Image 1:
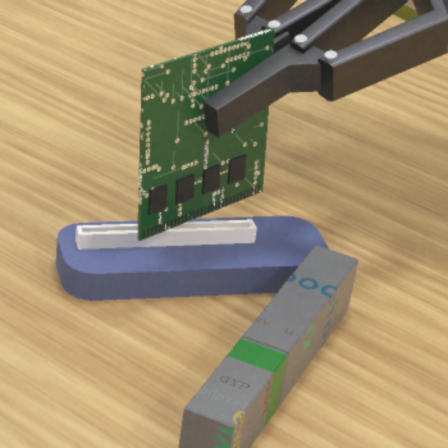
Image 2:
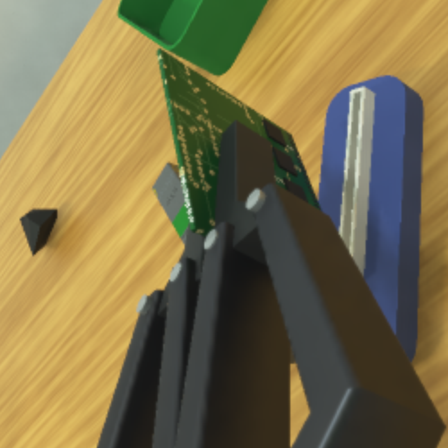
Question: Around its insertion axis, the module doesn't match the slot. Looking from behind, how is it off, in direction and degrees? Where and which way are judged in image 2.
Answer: Counter-clockwise by 30.5°

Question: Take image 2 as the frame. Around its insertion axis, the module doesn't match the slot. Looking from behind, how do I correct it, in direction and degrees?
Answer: Clockwise by 30.5°

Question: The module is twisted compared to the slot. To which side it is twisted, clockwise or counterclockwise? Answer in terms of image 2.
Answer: Counterclockwise

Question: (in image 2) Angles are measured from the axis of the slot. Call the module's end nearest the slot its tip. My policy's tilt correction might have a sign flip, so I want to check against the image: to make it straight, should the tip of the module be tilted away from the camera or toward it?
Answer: The tip should be tilted toward the camera.

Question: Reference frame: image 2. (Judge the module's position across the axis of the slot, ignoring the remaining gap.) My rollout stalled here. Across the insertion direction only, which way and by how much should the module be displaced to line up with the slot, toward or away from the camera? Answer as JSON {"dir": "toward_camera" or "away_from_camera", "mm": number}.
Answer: {"dir": "toward_camera", "mm": 2}

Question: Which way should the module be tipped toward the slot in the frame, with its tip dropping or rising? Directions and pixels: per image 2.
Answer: rising

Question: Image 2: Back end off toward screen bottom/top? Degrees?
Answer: Toward screen top, 4.7°

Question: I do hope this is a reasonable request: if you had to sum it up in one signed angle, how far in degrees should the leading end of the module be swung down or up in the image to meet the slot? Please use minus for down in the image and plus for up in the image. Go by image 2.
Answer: +4.7°

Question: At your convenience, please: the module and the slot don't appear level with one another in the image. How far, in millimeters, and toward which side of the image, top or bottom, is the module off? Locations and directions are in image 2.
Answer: Toward the bottom, 13 mm

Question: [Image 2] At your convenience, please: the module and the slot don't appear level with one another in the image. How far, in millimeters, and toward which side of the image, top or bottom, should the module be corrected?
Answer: Toward the top, 13 mm

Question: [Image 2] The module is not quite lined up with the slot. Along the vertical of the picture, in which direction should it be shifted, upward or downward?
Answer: Upward
